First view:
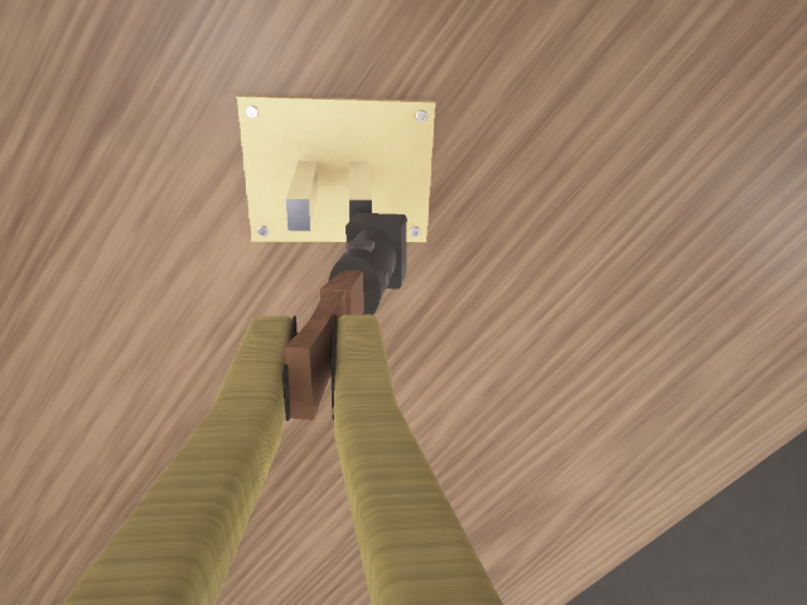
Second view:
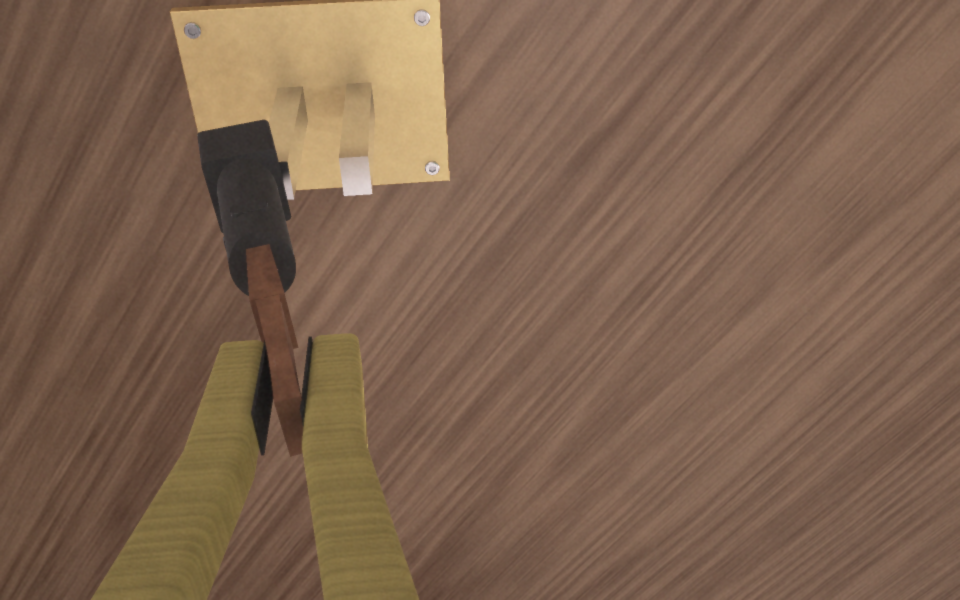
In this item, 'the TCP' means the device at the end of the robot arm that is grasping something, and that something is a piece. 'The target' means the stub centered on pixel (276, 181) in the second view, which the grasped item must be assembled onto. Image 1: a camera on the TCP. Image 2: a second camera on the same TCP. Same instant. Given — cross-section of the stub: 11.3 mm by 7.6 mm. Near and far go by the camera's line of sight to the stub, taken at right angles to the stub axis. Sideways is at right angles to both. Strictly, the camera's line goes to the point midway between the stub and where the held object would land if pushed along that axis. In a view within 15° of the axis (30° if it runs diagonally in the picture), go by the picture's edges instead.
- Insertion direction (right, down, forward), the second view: [-0.08, -0.58, 0.81]
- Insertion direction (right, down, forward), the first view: [-0.09, -0.48, 0.87]
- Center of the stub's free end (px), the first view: [360, 215]
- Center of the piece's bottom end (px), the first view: [381, 243]
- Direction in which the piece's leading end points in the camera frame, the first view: [0.13, -0.38, 0.92]
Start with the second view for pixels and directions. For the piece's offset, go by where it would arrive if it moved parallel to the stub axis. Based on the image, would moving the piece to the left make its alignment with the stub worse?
Yes
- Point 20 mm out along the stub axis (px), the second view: [267, 220]
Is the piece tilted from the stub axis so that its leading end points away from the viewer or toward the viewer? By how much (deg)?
Toward, 1°
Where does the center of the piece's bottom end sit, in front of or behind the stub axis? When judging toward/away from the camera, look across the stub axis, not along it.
In front
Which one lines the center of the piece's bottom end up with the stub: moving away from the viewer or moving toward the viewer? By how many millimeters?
Away, 5.3 mm
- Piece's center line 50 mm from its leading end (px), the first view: [349, 298]
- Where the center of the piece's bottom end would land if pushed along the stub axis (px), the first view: [380, 239]
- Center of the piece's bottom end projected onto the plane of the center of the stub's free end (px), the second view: [243, 153]
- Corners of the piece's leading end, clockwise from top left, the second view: [195, 131], [267, 118], [284, 188], [216, 202]
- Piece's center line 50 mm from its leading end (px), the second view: [266, 283]
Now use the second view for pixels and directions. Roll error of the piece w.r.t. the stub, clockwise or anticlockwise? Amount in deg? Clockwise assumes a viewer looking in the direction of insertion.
Anticlockwise, 2°
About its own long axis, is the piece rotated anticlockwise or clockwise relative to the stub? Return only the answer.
Anticlockwise
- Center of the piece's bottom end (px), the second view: [241, 161]
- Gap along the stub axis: 4.2 mm
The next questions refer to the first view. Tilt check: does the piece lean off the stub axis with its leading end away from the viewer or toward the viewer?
Away
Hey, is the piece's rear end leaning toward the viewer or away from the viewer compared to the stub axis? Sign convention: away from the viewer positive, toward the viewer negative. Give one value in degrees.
-7
